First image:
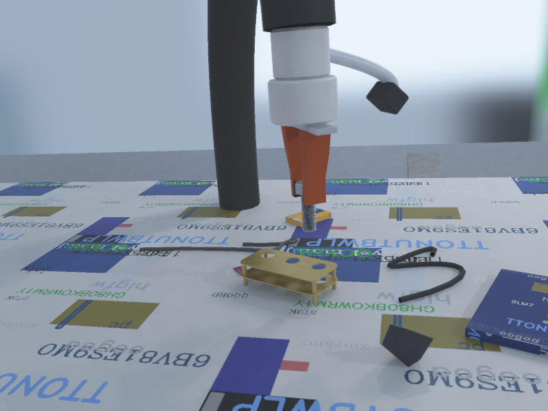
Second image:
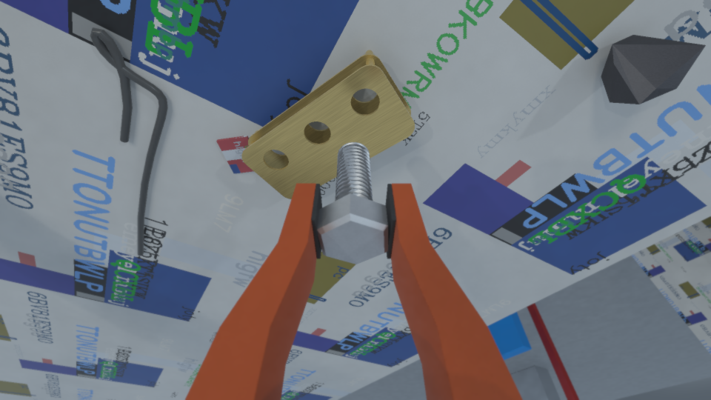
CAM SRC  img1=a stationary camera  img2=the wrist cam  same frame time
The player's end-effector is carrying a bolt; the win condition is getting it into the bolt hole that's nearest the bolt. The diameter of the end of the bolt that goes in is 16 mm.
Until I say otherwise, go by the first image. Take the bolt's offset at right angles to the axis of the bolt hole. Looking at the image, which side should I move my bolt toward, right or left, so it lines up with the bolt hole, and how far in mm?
Right, 8.0 mm

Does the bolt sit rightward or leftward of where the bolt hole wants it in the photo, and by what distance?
Leftward, 8.0 mm

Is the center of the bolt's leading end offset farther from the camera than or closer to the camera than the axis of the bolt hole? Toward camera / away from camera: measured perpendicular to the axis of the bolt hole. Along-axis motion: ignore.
Farther

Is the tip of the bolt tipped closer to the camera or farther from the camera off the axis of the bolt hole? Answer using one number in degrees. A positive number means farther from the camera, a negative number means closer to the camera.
0.0

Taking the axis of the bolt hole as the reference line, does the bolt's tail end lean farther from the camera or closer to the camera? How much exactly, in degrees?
0.0°
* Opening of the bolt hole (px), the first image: [318, 266]
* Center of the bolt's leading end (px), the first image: [309, 229]
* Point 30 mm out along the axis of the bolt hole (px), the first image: [317, 241]
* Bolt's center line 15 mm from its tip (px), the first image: [308, 216]
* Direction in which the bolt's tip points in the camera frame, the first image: [0.07, 0.95, 0.31]
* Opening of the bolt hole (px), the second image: [365, 102]
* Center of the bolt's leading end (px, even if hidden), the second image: [353, 154]
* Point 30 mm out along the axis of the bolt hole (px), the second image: [366, 129]
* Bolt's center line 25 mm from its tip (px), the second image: [353, 188]
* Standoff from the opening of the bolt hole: 43.5 mm
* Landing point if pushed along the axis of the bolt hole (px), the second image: [353, 112]
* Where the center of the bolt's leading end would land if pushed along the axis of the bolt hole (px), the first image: [311, 265]
